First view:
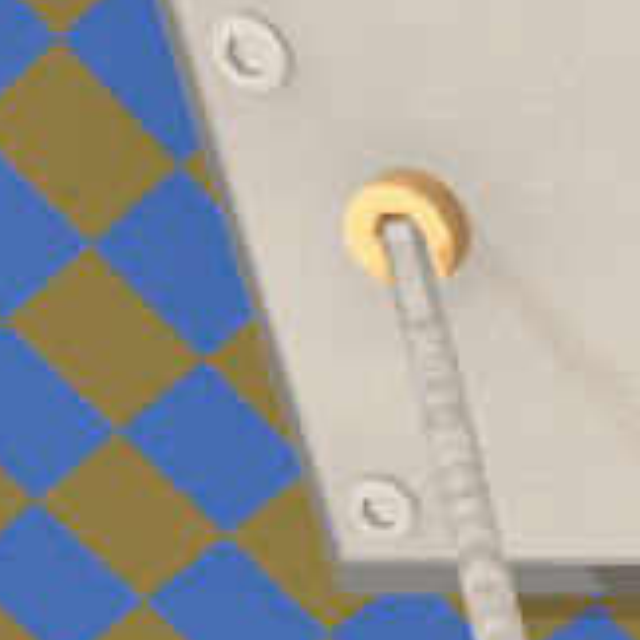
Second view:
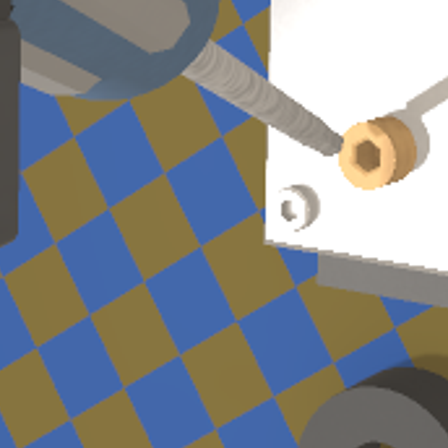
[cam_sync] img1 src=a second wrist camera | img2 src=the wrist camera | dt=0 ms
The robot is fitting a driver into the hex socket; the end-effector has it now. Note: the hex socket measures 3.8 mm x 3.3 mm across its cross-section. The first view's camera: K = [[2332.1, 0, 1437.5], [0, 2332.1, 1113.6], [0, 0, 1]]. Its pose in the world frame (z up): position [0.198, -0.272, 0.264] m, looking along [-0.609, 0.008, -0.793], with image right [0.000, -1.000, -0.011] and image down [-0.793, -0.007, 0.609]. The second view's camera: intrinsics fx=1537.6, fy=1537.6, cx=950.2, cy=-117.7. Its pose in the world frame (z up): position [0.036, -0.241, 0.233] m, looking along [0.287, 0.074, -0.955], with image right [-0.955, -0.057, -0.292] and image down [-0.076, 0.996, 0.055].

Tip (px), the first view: (401, 234)
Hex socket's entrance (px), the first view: (398, 238)
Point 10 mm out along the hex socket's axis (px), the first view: (346, 283)
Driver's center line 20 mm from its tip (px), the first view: (452, 444)
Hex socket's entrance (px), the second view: (365, 156)
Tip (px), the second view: (330, 143)
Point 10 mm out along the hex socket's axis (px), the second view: (303, 178)
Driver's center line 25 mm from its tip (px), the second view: (283, 113)
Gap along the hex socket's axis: 0.40 cm
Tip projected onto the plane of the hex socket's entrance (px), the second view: (354, 136)
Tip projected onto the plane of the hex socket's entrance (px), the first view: (422, 216)

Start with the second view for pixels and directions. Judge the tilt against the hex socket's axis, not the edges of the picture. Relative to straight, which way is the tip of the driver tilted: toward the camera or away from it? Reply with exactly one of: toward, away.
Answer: away

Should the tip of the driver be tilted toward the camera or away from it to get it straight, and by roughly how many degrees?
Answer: Toward the camera, 34°

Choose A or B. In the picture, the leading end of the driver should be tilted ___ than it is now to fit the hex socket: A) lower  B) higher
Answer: B

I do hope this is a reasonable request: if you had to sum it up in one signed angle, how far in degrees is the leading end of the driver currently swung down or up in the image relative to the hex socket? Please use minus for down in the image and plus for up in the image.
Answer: -9°

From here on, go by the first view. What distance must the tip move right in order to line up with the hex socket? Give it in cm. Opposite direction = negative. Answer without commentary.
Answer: -0.21
